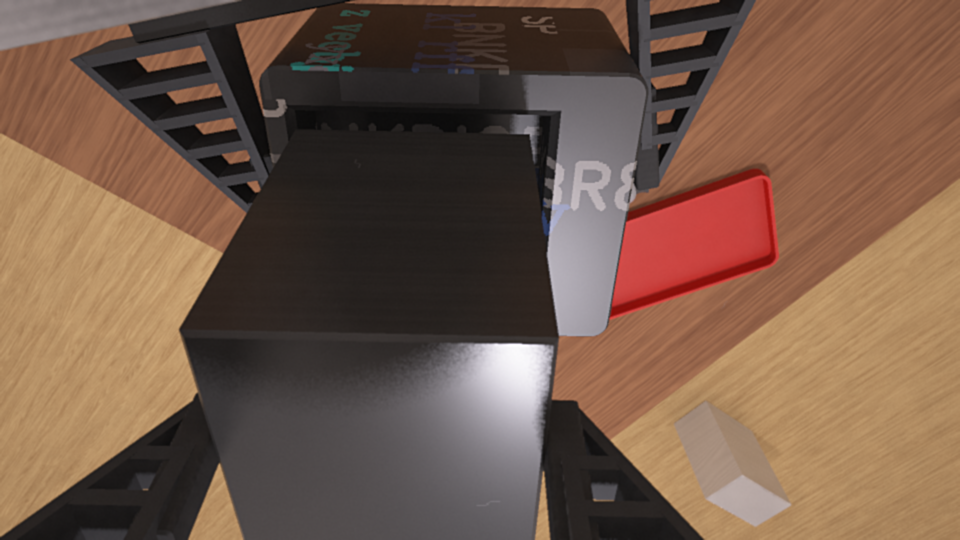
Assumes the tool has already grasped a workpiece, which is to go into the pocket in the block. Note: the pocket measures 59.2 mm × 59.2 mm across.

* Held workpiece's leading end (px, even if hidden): [416, 230]
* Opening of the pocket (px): [425, 227]
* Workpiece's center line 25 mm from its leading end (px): [407, 288]
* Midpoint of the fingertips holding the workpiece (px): [387, 408]
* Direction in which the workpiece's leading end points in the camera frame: [0.01, -0.57, 0.82]
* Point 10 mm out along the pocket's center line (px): [422, 248]
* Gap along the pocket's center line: 1.3 mm
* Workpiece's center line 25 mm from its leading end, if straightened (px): [407, 288]
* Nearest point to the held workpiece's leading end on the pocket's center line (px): [425, 230]
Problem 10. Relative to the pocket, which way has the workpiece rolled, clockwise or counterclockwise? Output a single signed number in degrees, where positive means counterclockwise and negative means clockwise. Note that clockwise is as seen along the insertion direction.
0
